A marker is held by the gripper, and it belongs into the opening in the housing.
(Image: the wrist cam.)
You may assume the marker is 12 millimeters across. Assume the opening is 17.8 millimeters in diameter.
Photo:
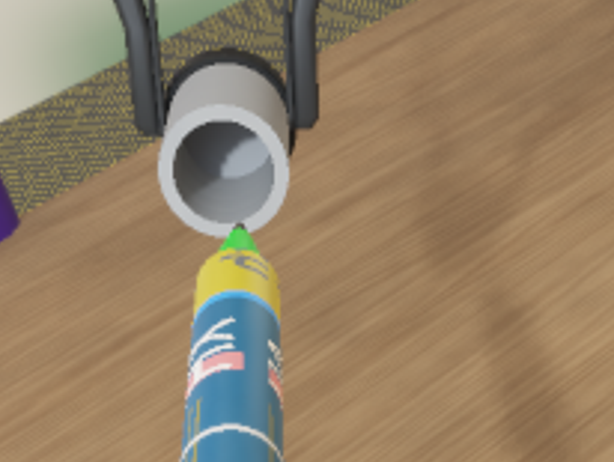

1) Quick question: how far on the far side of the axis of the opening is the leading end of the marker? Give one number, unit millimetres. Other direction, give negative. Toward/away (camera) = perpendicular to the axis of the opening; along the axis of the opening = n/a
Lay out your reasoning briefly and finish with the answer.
Leading end at (239, 225), opening at (223, 173)
Gap along the axis ≈ 28.6 mm
Pushed straight in, it lands at (244, 164)
Its miss has a component of 10.9 px nearer to the camera
Scale that way ≈ 5.8 px/mm
Offset = 10.9 / 5.8 = 1.9 mm
Answer: -1.9
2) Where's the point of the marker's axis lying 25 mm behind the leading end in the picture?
(237, 287)
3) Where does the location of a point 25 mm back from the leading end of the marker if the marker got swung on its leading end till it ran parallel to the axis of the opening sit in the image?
(235, 288)
